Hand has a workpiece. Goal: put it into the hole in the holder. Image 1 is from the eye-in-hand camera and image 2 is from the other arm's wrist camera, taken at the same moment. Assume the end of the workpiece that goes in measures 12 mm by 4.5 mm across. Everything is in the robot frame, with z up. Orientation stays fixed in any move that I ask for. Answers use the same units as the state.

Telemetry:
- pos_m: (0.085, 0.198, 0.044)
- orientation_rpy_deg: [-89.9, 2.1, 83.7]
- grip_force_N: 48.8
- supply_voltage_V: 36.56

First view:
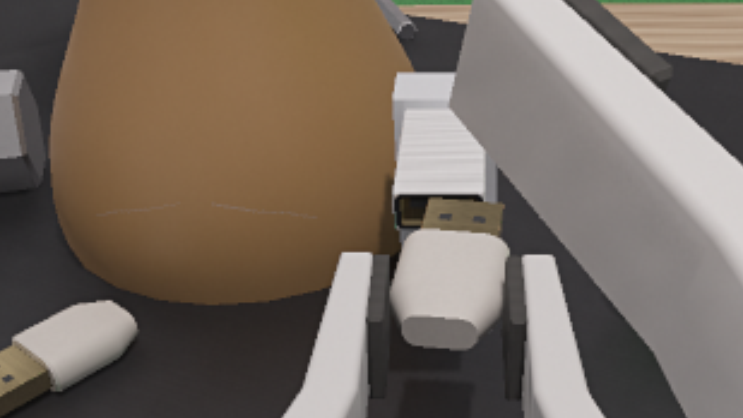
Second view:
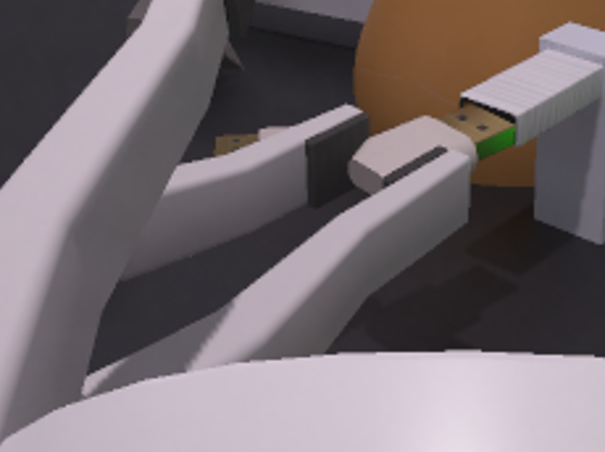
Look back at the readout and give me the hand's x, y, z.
(0.085, 0.198, 0.044)
